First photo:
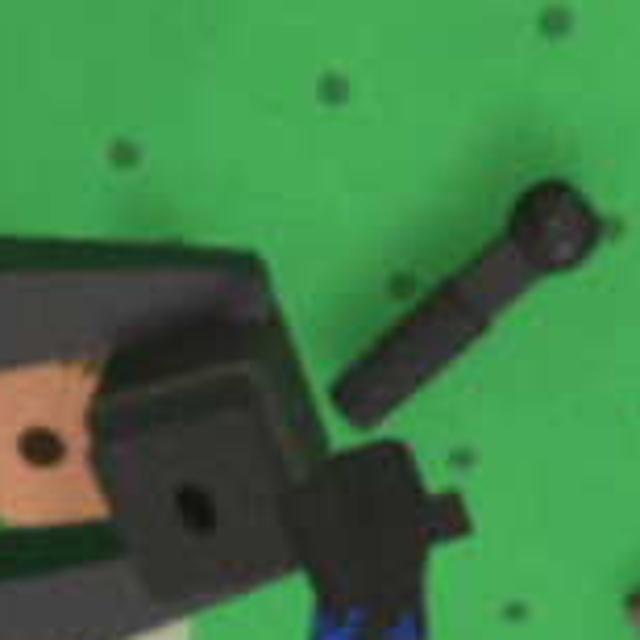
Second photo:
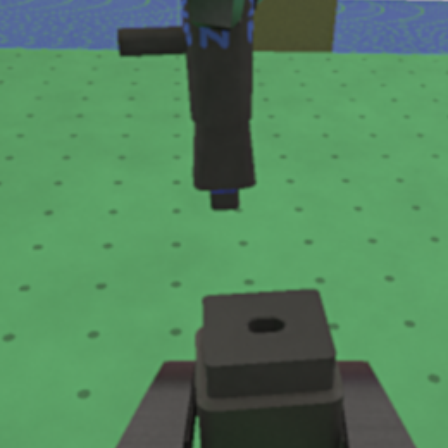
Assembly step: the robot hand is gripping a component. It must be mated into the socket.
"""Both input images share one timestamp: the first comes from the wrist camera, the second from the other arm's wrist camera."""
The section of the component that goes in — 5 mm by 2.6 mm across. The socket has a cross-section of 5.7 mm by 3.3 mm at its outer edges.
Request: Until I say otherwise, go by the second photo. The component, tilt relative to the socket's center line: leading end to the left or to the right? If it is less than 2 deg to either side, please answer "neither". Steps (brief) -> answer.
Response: Leading end at [225, 207]
20 mm back along its center line: [220, 91]
If it were straight, that would be at [220, 91]
The difference has a component of 0.0 px to the left
At about 6.67 px/mm, that's 0.0 / 6.67 = 0.0 mm
Its tail end leans asin(0.0 / 20) = 0° that way
Answer: neither
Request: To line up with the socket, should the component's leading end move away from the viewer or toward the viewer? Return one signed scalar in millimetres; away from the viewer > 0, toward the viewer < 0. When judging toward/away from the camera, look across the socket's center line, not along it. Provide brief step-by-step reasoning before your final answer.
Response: The second photo: leading end at [225, 207], socket at [265, 324]
The first photo: leading end at [380, 462], socket at [194, 510]
Let g be the gap along the axis, d the offset away from the second photo's camera, and s the offset to the right in the second photo
s ≈ -6.0 mm
In the second photo it looks 19.4 mm out along the axis: 0.77 g + 0.64 d + 0.02 s = 19.4
In the first photo it looks 14.8 mm across the axis (right is positive): 0.88 d + 0.48 s = 14.8
Solving: g = 8.7 mm, d = 20.1 mm
Answer: -20.1
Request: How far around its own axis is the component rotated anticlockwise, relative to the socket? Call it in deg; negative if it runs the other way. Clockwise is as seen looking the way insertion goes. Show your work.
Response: Across its leading end, its midline runs from [210, 208] to [239, 206]
Matched to the socket, that would run from [210, 207] to [239, 206]
So it's rolled about 2° anticlockwise
Answer: 2
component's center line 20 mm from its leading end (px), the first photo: [372, 591]
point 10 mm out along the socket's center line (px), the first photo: [180, 568]
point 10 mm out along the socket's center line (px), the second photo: [265, 269]
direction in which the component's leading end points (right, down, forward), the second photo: [0.00, 0.84, 0.54]
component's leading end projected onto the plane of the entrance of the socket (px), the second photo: [226, 250]
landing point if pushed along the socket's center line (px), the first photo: [382, 415]
